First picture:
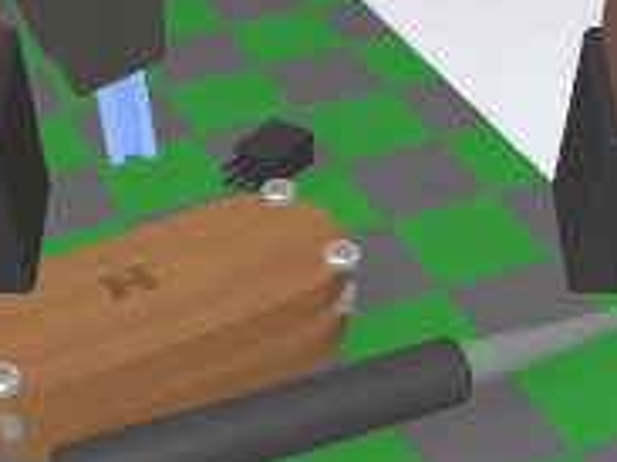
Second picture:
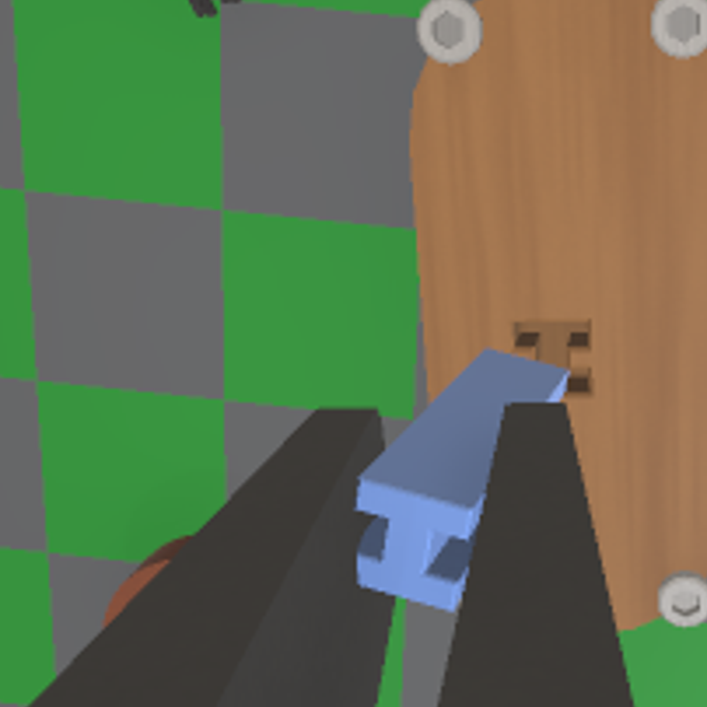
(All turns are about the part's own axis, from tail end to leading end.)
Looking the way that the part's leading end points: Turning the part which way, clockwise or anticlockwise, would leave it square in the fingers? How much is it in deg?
anticlockwise, 14 deg
